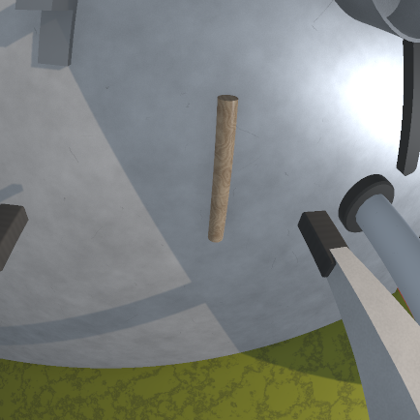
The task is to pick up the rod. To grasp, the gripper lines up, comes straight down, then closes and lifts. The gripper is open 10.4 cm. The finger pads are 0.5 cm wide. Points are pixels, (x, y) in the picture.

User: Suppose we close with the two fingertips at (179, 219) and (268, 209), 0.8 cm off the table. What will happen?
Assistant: It's held firmly, and lifts cleanly.
